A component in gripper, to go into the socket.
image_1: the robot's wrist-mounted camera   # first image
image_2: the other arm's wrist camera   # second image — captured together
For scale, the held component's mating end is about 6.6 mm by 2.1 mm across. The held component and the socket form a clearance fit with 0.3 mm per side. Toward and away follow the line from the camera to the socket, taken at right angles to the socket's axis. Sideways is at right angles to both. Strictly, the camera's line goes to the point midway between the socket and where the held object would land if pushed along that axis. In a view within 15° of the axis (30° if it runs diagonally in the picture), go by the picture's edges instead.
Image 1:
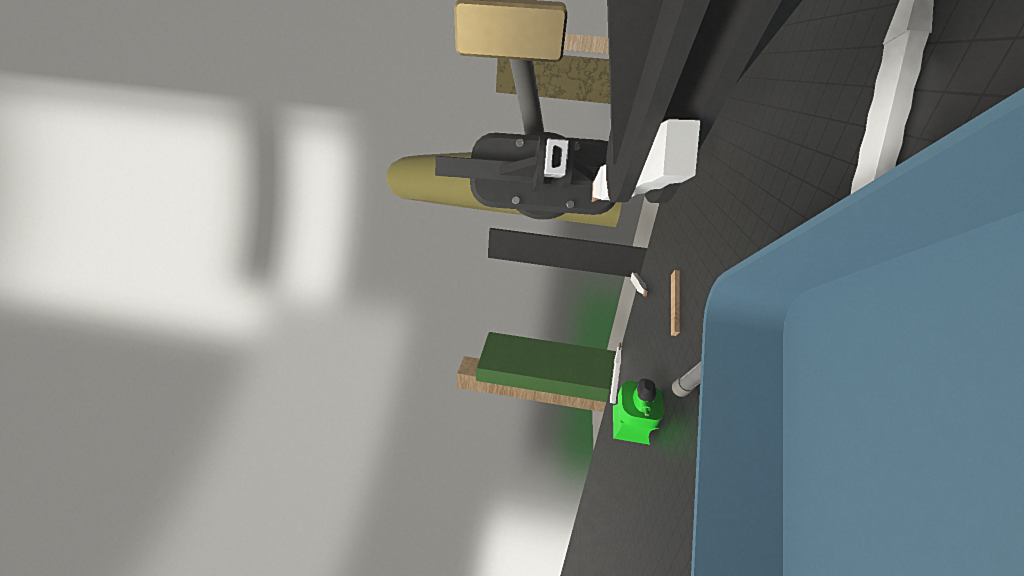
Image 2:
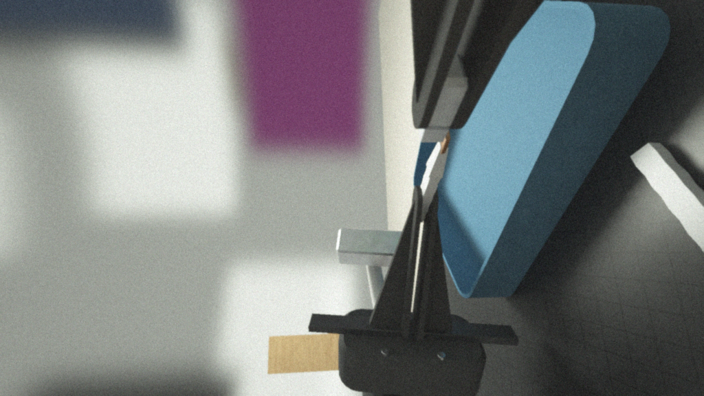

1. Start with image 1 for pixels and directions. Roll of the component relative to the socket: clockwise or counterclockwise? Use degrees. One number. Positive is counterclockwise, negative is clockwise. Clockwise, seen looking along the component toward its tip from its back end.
2

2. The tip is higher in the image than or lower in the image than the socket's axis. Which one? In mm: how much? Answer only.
12 mm lower

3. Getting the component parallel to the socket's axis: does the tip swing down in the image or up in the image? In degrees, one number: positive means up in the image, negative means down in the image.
5

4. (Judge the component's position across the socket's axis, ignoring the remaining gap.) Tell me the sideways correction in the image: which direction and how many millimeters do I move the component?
Left, 12 mm

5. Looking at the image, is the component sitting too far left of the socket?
No
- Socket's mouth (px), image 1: (556, 156)
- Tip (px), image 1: (595, 191)
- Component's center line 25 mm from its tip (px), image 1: (613, 182)
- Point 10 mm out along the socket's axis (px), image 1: (558, 154)
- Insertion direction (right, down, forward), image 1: [0.04, -0.22, 0.97]
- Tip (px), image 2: (447, 134)
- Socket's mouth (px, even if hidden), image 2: (429, 128)
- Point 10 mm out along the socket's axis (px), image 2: (422, 147)
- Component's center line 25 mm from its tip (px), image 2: (433, 172)
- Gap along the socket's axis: 16 mm
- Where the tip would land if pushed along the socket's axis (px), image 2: (461, 103)
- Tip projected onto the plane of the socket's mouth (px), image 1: (588, 192)
